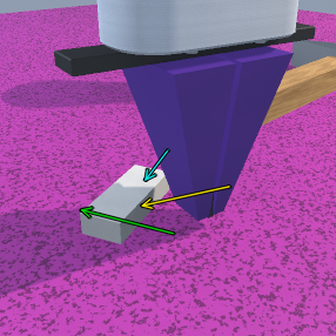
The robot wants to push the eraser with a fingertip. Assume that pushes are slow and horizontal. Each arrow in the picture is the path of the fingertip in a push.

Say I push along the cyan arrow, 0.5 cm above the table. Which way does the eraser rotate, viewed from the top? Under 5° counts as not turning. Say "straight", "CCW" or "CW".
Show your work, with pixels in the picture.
The push goes from [167, 150] to [145, 179].
In the picture, it goes mostly down.
The center of mass is at [128, 200].
The push's line passes through the center of mass.
Pushing down, through the center of mass, slides it with almost no turn.
Answer: straight
